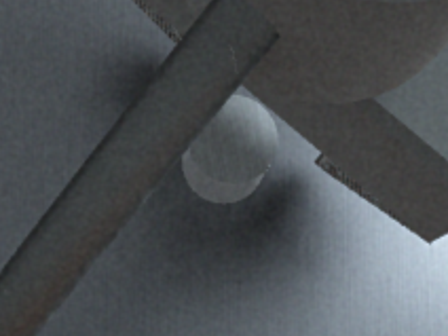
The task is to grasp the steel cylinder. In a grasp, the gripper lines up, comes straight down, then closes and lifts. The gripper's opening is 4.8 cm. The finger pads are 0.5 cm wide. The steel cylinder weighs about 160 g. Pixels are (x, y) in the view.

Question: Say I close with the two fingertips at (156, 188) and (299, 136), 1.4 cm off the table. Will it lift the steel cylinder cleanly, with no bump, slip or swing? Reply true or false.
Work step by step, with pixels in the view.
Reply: Way in: clear.
The fingers overlap it by 2.3 cm from their tips.
Width at the pads: 2.6 cm
Once gripped, the pads press on it head-on.
Weight: about 160 g
Center of mass: (227, 151), 0.2 cm horizontally from the middle of where it's gripped
The pads can hold that.
Answer: true
